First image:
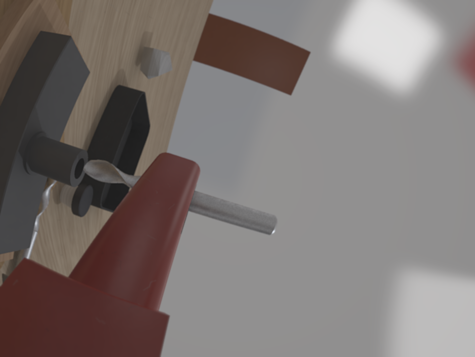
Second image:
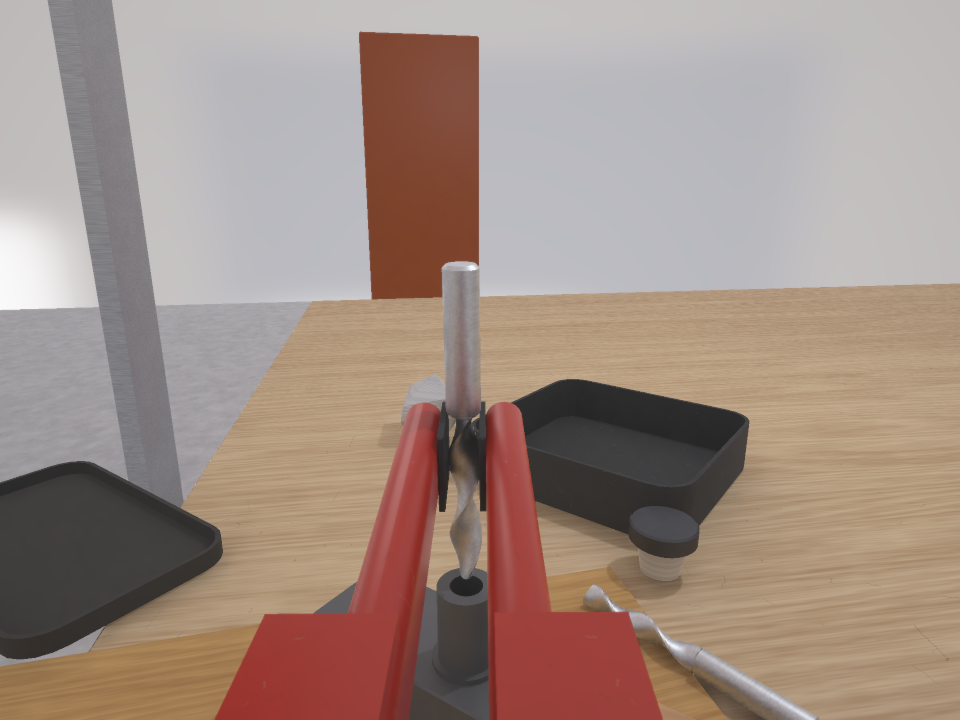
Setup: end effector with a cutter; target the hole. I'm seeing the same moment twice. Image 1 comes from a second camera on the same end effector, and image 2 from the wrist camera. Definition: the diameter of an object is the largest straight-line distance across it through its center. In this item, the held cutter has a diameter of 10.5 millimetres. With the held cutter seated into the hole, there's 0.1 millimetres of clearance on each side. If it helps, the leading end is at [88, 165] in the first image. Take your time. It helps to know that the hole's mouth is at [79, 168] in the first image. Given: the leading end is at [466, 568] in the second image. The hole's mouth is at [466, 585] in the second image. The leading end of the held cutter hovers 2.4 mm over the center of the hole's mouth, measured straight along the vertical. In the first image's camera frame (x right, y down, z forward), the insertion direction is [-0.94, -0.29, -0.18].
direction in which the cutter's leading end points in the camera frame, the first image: [-0.94, -0.31, -0.13]
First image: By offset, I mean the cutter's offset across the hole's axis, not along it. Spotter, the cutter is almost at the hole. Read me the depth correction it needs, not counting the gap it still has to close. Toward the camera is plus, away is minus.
+4.6 mm
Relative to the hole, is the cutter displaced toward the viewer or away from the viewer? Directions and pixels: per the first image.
Away from the viewer
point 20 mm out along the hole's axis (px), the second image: [466, 530]
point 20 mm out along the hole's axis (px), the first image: [114, 180]
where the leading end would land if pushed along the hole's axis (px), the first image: [84, 164]
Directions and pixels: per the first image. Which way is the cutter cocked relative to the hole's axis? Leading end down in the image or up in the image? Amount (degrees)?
up, 1°
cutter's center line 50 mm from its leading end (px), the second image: [463, 429]
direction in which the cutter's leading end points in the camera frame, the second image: [0.01, 0.95, 0.31]
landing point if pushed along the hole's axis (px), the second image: [466, 575]
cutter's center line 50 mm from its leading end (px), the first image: [178, 196]
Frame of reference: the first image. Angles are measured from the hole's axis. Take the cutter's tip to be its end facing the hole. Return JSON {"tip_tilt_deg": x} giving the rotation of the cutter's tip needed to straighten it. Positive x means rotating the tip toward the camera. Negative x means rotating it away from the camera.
{"tip_tilt_deg": 3}
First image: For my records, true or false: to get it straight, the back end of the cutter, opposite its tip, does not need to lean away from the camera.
False
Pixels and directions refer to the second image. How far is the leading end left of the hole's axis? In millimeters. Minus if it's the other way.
-0.1
